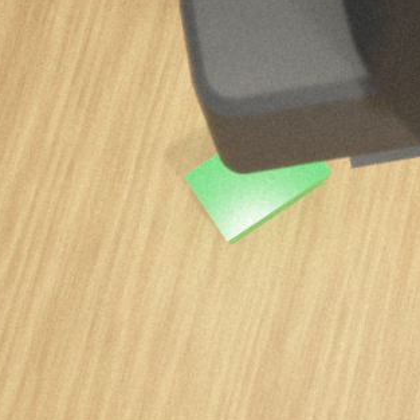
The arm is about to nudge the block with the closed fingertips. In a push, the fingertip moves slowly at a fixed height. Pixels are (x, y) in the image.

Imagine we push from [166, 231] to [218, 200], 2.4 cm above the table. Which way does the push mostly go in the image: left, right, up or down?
right

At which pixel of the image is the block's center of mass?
[257, 179]

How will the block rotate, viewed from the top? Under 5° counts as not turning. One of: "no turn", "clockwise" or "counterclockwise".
no turn
